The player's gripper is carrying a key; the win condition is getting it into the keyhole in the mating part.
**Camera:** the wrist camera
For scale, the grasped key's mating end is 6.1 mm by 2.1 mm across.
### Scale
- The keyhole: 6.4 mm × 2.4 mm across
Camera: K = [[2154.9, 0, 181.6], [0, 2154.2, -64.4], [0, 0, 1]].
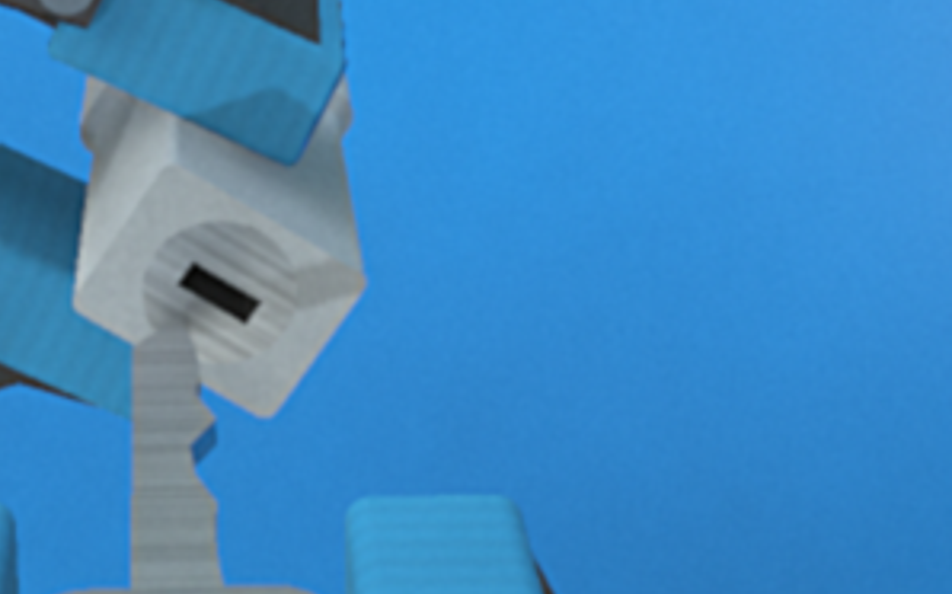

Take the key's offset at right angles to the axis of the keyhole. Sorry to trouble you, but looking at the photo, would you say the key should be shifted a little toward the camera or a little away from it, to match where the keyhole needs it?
toward
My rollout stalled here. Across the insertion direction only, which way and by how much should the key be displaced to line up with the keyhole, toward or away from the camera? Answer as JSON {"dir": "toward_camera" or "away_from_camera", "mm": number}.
{"dir": "toward_camera", "mm": 3}
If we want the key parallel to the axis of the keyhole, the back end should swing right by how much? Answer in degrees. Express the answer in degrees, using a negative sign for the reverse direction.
-1
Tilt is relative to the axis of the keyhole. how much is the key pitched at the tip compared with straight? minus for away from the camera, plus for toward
+3°
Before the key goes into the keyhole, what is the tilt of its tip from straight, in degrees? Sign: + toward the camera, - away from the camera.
+3°
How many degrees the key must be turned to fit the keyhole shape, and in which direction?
33° clockwise
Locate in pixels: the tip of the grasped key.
(173, 339)
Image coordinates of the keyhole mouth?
(219, 293)
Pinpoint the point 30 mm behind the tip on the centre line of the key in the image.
(179, 570)
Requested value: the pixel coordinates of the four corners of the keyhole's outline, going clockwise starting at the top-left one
(192, 260), (262, 301), (245, 325), (176, 284)
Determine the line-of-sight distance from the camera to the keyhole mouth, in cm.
16.9 cm
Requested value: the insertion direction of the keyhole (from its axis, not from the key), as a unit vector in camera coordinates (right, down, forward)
[0.01, -0.27, 0.96]
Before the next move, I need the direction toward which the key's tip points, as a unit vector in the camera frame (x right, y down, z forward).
[-0.02, -0.32, 0.95]
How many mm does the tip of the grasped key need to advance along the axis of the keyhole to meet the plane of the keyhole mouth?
2 mm
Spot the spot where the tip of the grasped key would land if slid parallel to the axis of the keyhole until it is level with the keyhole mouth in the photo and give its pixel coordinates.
(173, 328)
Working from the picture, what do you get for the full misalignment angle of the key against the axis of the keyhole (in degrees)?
3 degrees
